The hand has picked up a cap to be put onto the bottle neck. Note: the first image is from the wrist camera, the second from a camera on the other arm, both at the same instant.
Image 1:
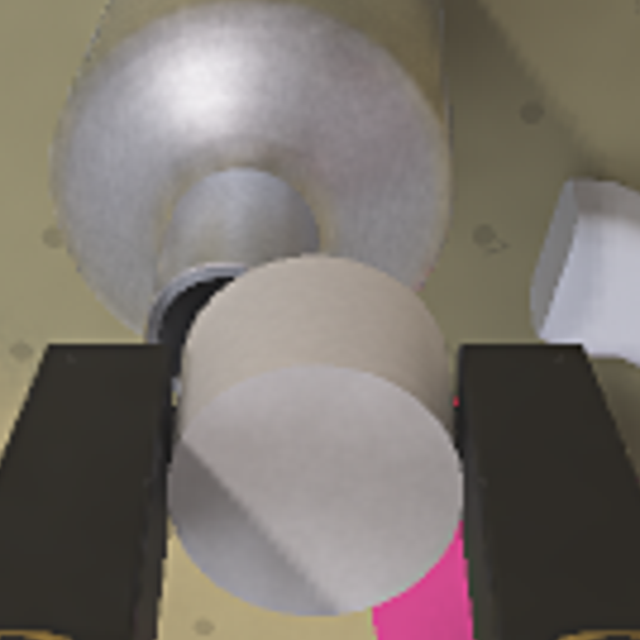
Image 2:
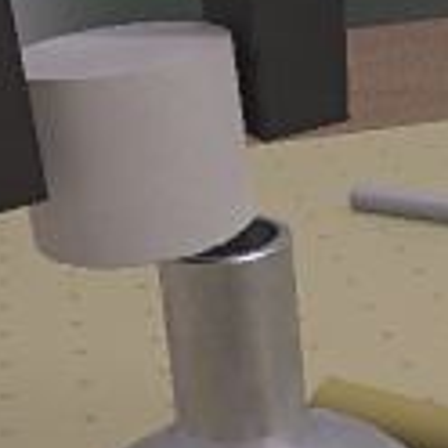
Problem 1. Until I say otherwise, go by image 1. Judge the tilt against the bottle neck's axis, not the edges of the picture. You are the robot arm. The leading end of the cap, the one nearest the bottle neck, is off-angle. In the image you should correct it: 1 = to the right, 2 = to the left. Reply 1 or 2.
1

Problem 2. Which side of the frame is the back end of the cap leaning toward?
Right

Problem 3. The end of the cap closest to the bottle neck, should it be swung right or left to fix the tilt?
It should be swung right.

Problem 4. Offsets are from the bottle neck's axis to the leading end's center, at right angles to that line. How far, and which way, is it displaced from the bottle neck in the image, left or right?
6 mm right

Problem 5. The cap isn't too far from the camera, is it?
Yes, it is.
